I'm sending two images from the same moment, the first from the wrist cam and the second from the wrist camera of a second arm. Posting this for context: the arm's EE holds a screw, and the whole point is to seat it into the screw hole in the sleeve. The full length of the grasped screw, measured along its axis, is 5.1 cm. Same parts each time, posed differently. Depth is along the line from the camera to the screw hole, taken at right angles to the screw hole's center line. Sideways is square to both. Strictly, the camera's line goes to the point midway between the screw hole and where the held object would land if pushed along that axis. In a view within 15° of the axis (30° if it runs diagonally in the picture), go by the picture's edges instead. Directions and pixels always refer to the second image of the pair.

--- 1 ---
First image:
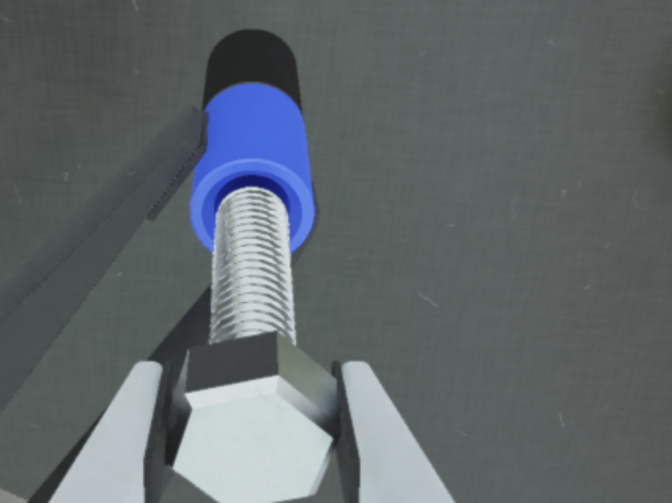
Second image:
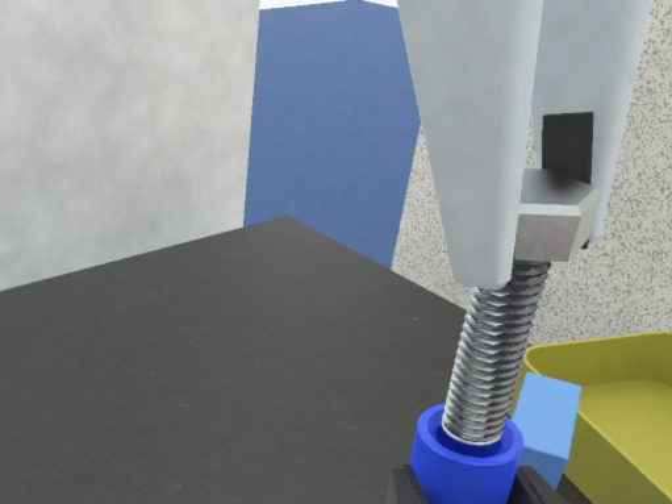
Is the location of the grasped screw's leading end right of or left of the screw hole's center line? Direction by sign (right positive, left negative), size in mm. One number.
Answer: 0.0
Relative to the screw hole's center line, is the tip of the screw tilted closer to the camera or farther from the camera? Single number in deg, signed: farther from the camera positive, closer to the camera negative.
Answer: 0
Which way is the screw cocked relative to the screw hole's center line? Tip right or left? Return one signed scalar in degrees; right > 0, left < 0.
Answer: 0

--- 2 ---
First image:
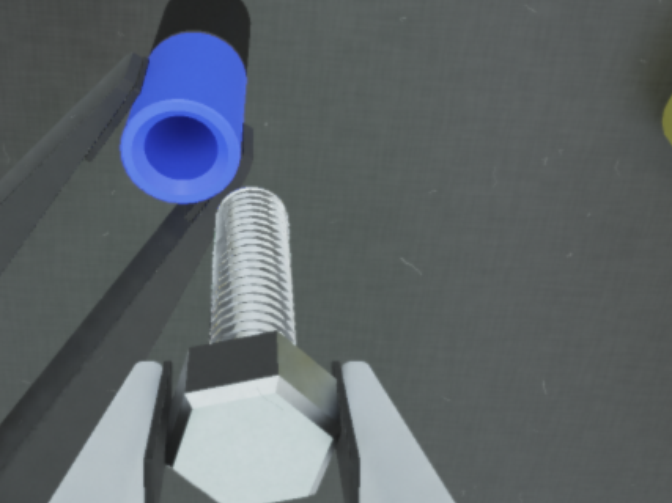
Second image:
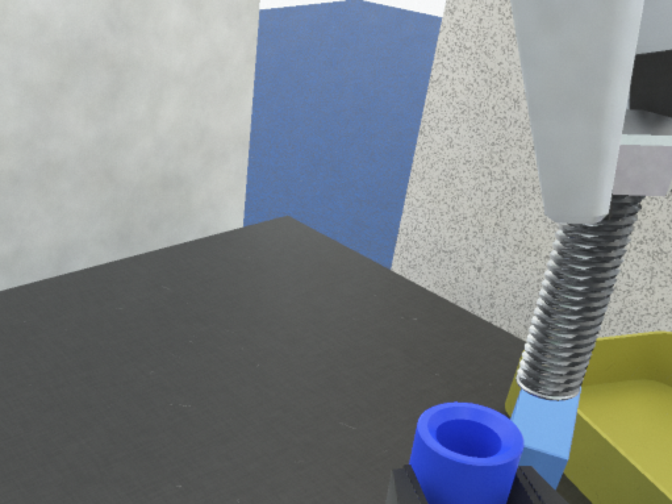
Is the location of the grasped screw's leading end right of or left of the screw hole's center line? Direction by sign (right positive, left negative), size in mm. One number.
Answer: +11.2
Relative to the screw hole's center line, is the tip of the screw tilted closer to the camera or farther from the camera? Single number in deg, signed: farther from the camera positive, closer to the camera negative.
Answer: -2
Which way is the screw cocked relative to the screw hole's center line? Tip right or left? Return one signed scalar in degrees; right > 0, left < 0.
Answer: 0

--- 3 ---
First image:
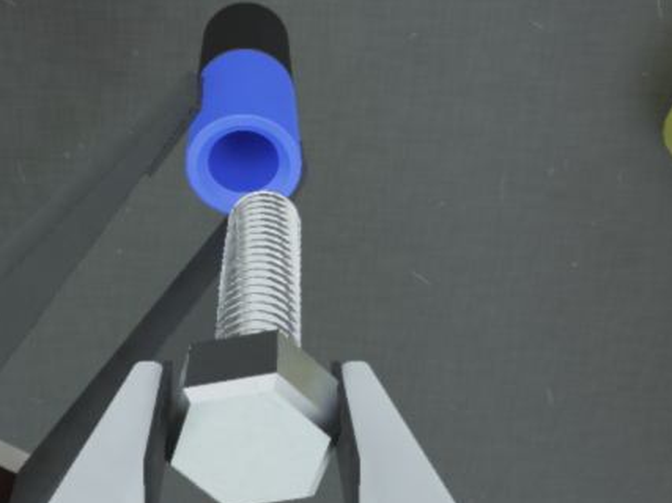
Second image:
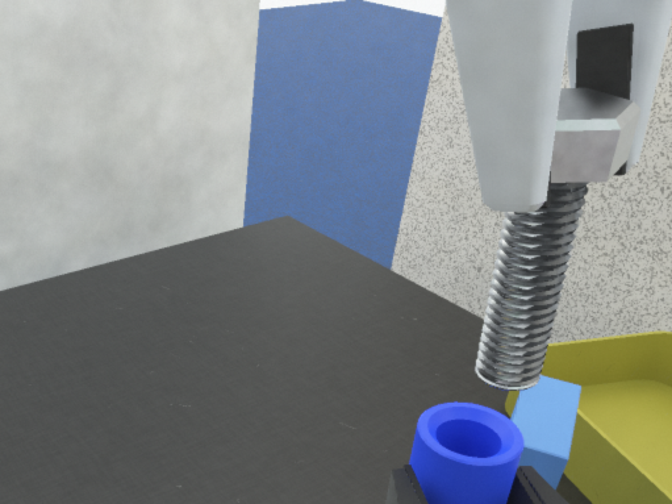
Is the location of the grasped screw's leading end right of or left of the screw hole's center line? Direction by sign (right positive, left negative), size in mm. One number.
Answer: +3.7
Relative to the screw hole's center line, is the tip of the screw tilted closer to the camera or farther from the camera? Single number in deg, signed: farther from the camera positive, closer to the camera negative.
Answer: +2
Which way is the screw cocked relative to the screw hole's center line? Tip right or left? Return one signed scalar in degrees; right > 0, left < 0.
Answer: +2

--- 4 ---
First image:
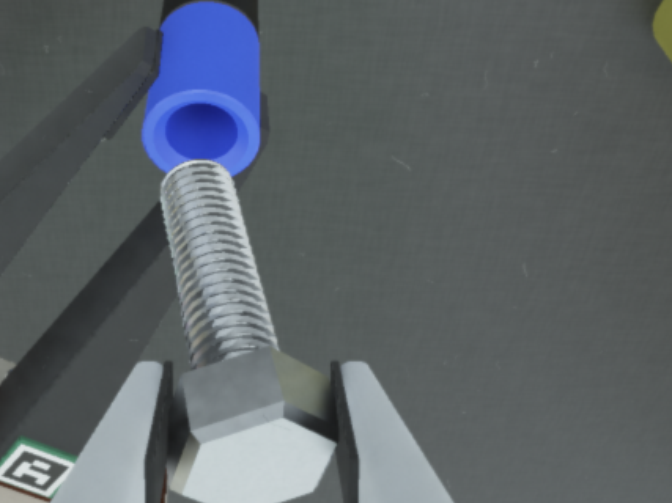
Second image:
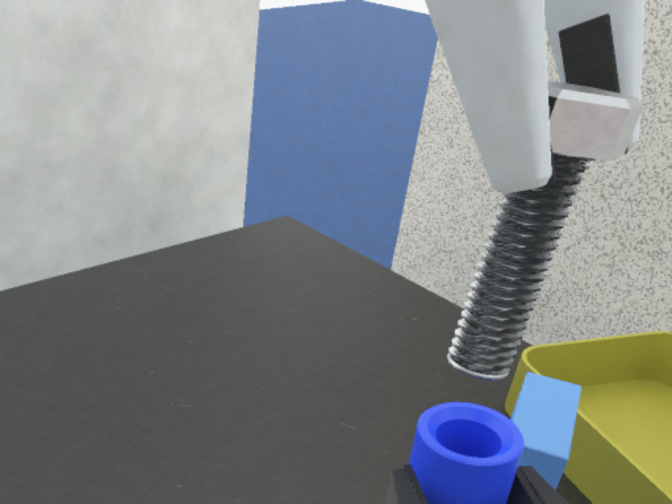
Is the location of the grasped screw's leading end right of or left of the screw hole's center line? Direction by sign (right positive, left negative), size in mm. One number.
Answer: -1.8
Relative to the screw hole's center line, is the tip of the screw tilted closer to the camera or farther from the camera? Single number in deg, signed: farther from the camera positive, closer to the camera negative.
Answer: -10
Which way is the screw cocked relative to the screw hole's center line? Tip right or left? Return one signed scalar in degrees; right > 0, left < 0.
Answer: -5

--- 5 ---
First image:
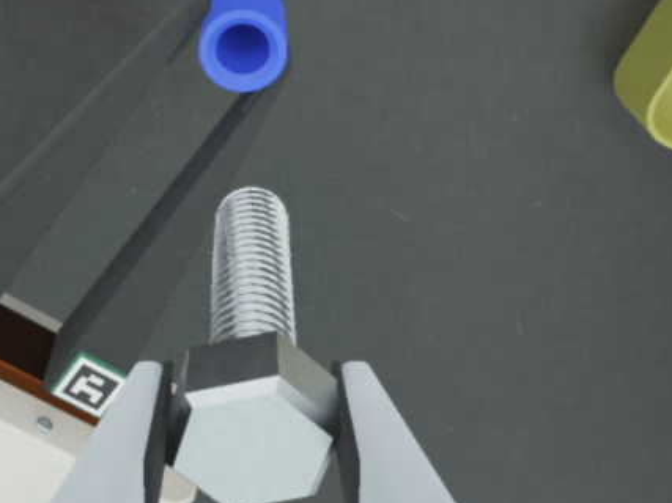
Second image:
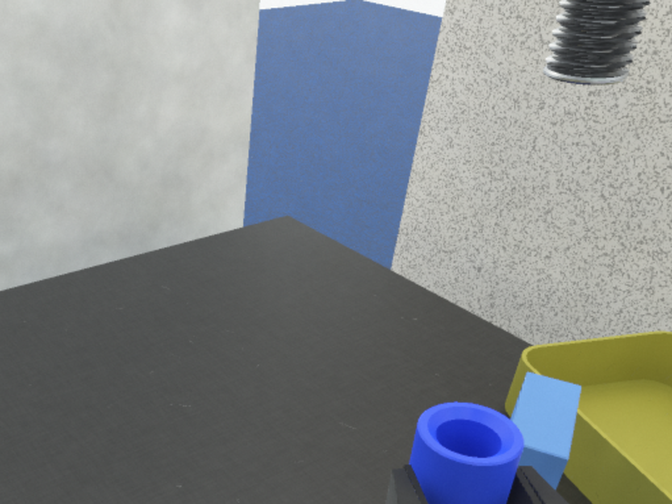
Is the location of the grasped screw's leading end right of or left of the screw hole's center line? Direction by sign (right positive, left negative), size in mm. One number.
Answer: +3.0
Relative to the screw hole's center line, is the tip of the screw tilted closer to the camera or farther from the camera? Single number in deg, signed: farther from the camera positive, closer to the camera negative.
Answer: 0
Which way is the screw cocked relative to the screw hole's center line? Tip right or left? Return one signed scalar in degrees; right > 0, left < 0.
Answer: 0
